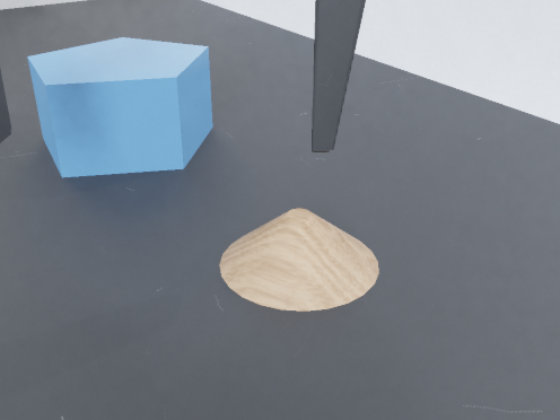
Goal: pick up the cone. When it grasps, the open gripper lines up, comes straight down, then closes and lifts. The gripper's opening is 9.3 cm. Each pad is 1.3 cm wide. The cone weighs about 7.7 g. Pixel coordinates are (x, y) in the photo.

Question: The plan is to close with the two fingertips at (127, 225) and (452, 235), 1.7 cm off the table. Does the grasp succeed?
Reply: No.
